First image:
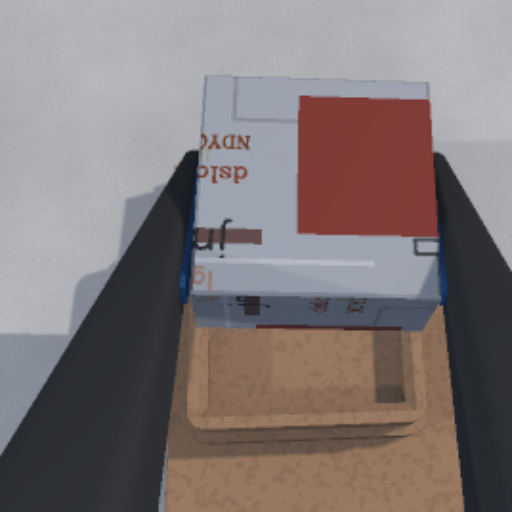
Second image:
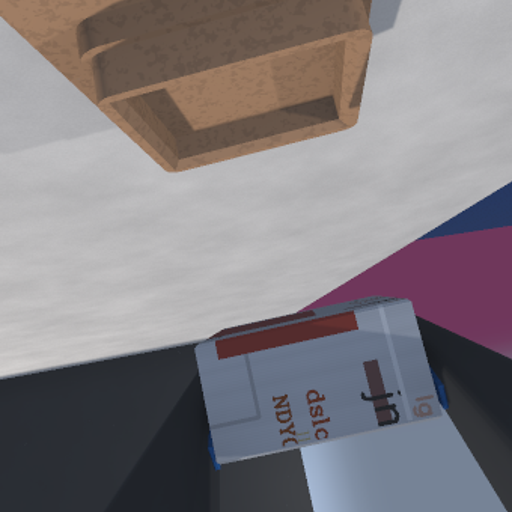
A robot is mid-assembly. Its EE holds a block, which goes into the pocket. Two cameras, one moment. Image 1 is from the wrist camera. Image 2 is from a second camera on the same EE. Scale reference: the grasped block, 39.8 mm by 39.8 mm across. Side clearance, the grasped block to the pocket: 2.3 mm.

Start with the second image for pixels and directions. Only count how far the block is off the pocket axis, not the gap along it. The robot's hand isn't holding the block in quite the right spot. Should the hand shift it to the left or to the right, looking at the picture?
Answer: It should shift it to the left.
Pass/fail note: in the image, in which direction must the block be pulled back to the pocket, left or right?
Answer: Left
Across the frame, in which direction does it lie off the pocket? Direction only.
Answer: right
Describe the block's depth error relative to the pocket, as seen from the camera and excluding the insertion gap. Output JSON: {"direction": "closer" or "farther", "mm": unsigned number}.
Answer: {"direction": "farther", "mm": 4.9}
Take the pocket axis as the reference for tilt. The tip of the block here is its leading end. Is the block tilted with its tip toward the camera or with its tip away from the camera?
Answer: It's tilted 4° with its tip toward the camera.
